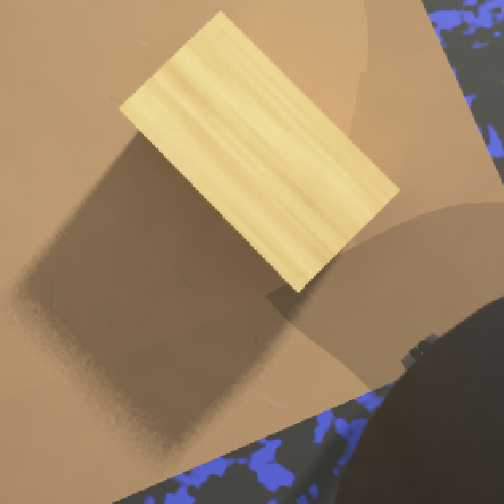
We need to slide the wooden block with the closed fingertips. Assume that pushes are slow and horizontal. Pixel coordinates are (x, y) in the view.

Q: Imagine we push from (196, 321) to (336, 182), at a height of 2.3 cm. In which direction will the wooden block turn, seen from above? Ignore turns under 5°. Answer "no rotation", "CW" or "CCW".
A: CCW
